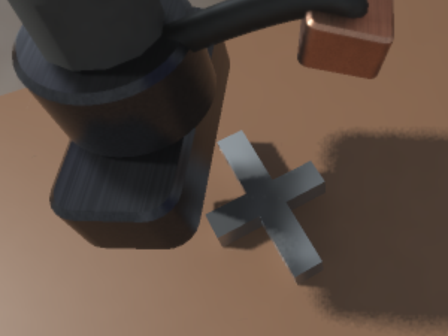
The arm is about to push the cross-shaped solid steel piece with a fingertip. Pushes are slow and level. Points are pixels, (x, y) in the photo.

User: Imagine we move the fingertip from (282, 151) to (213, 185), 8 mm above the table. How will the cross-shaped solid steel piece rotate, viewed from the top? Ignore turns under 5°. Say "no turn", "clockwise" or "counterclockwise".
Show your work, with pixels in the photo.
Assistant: In the photo, it goes mostly left.
The center of mass is at (267, 202).
The push's line passes above the center of mass.
Pushing left, above the center of mass, turns it counterclockwise.
Answer: counterclockwise
